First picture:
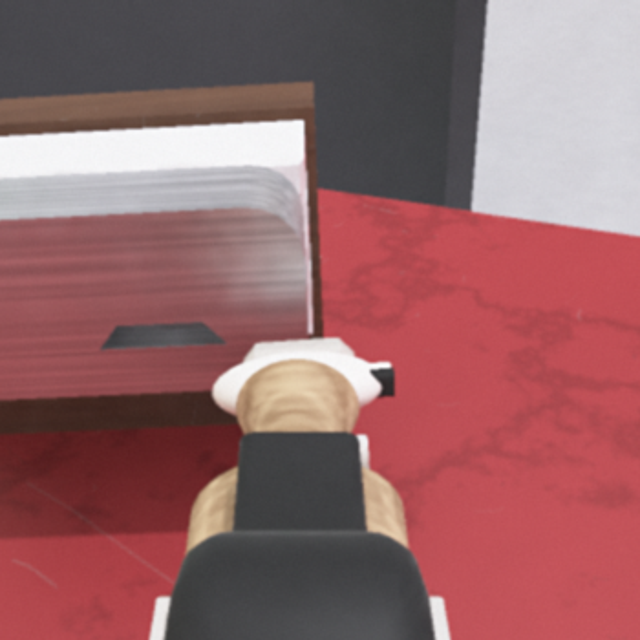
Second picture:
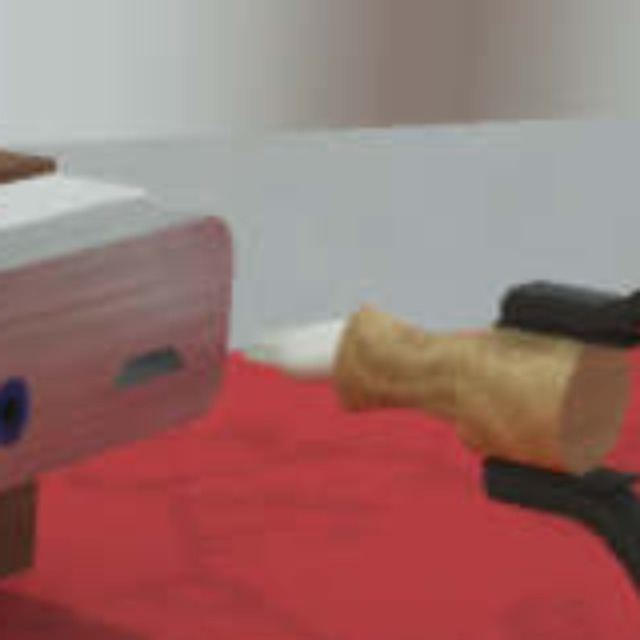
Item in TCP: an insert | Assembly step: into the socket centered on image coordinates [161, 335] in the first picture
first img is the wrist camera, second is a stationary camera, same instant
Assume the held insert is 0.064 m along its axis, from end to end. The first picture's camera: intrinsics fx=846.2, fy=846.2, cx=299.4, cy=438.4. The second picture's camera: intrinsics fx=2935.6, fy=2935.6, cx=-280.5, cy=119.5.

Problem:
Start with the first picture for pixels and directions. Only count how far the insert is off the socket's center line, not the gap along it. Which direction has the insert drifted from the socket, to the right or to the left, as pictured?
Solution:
It has drifted to the right.
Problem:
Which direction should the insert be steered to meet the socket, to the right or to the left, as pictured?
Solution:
It should be steered to the left.
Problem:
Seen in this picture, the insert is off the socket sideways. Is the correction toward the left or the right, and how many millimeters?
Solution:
Toward the left, 25.8 mm
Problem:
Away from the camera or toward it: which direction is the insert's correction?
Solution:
Away from the camera.
